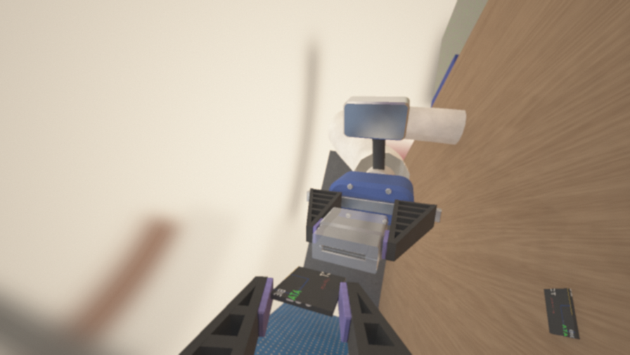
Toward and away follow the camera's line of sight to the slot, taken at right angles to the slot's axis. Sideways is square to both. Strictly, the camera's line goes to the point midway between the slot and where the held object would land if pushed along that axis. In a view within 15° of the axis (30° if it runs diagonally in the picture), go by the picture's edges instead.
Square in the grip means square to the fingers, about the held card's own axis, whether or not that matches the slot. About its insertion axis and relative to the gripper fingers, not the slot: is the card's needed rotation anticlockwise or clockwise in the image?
anticlockwise

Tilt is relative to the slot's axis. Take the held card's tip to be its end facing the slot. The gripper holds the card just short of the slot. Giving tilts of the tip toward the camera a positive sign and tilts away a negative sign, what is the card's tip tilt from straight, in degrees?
-17.1°

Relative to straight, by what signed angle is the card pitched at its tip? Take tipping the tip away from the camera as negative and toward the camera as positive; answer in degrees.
-17.1°

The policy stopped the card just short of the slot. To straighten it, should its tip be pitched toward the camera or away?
Its tip should be pitched toward the camera.

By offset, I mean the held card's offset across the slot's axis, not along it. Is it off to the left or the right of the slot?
left

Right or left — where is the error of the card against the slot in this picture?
Left

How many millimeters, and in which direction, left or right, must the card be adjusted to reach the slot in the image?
5 mm, right
